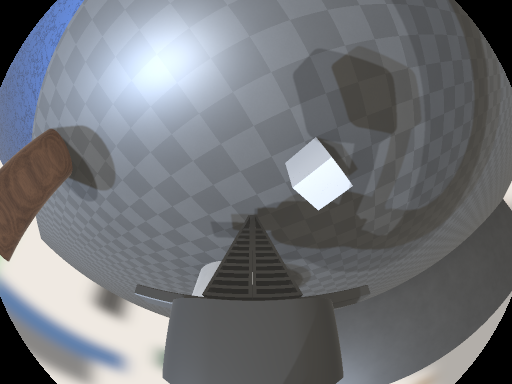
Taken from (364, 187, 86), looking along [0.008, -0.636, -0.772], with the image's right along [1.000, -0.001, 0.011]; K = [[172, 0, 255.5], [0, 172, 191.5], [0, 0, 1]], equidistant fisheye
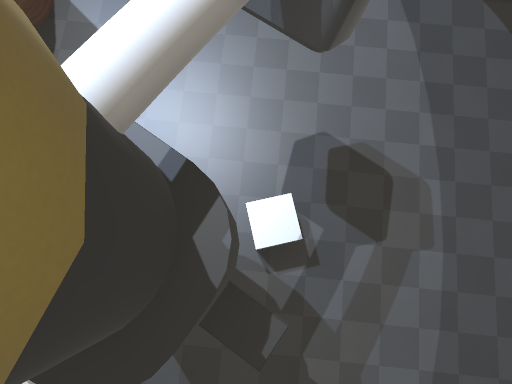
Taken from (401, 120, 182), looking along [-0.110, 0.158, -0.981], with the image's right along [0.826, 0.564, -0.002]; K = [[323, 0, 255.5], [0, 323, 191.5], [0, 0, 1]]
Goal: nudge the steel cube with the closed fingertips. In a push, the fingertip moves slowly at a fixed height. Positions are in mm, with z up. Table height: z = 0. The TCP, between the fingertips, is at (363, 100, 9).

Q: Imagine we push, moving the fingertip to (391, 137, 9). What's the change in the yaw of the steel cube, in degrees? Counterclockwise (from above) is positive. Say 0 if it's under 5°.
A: -21

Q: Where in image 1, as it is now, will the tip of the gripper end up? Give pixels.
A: (302, 172)

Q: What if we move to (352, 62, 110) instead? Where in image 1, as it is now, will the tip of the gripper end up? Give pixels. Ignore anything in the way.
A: (237, 375)

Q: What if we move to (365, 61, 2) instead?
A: (255, 242)

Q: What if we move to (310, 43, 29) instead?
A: (195, 276)

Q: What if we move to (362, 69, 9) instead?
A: (251, 244)
